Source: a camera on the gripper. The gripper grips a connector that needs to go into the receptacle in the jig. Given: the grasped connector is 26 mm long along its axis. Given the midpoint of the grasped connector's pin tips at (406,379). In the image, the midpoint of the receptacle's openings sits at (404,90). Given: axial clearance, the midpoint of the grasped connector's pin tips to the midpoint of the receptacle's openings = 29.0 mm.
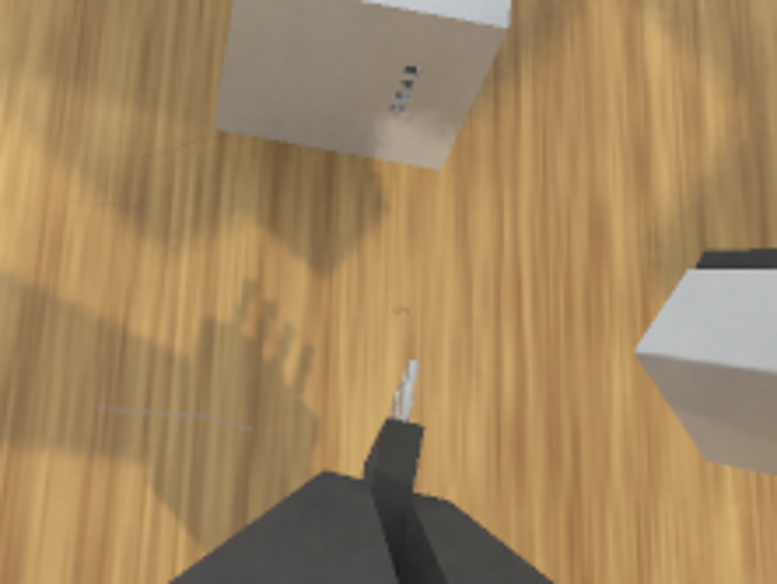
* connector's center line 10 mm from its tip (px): (387,479)
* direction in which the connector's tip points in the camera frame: [0.21, -0.86, 0.46]
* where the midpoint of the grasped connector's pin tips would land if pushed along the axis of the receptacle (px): (437,108)
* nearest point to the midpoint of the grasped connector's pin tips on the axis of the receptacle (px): (370,364)
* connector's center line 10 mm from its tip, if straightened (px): (394,483)

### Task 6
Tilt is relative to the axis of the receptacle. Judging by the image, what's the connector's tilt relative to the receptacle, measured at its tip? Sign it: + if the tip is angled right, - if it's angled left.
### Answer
4°

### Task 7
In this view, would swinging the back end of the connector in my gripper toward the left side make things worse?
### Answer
Yes

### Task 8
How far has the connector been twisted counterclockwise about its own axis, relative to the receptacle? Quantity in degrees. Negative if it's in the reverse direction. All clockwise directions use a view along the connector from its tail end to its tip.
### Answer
1

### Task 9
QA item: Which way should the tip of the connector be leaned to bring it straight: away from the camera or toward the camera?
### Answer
The tip should be leaned 5° toward the camera.

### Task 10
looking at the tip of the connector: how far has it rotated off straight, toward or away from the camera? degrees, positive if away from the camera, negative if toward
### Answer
+5°

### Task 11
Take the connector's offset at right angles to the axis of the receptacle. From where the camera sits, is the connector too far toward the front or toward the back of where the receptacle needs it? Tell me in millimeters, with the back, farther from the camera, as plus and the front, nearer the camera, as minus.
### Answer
+2.7 mm

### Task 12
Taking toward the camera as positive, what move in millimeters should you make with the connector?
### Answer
2.7 mm
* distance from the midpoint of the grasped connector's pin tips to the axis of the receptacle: 0.0043 m
